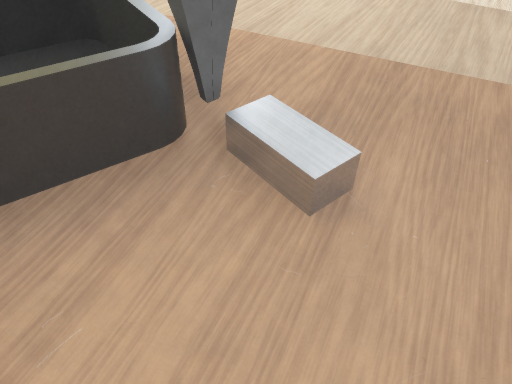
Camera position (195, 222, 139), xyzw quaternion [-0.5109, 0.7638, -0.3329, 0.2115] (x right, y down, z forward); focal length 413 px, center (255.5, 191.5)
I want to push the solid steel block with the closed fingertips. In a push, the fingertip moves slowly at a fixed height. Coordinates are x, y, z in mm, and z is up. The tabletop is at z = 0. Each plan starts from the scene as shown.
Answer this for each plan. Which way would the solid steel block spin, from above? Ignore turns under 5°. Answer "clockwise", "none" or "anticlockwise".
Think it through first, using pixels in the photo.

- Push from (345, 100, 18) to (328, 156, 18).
Center of mass: (288, 150)
Path: (353, 118) to (270, 161)
Looking along the push, its line passes 6 mm left of the center of mass.
Pushing on the left turns it clockwise.
Answer: clockwise

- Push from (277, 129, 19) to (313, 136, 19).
Center of mass: (288, 150)
Path: (385, 219) to (324, 169)
The line of the push goes through the center of mass.
That leaves almost no lever to turn it.
Answer: none

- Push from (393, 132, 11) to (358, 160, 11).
Center of mass: (288, 150)
Path: (261, 96) to (239, 138)
Looking along the push, its line passes 26 mm right of the center of mass.
Pushing on the right turns it counterclockwise.
Answer: anticlockwise
